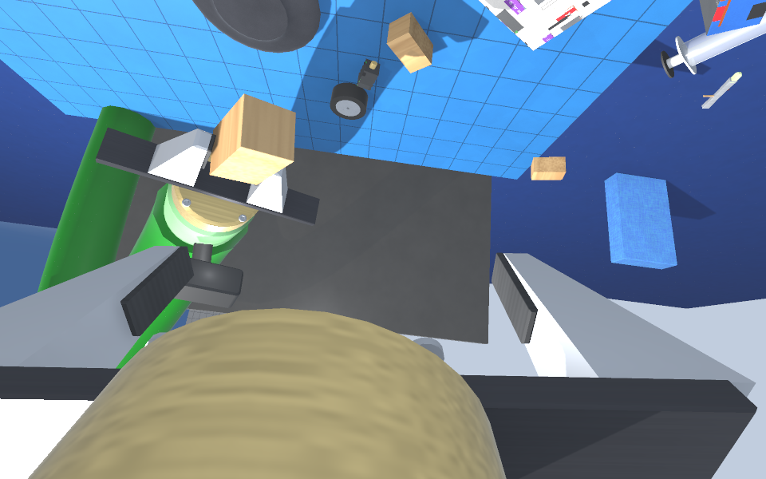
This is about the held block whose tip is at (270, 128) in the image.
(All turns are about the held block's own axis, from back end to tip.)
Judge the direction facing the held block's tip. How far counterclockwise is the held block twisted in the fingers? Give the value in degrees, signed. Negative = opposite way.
+10
